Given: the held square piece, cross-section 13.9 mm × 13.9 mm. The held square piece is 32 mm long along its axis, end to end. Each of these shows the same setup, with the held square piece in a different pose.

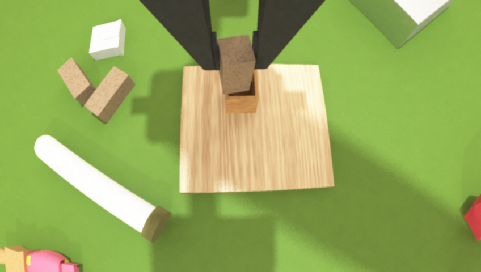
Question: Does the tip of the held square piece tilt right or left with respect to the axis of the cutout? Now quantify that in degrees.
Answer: 2 degrees left
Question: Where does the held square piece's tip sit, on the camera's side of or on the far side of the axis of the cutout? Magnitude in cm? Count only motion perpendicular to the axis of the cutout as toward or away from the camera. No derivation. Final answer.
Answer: 0.12 cm to the far side

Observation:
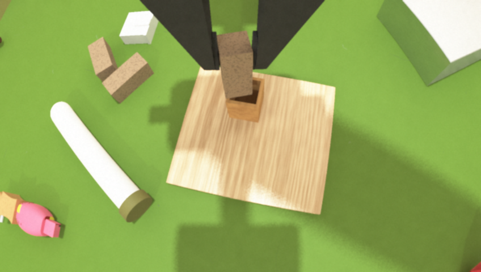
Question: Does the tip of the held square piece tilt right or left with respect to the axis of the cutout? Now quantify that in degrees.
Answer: 2 degrees left
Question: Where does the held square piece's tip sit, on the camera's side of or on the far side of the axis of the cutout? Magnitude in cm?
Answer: 0.18 cm to the far side
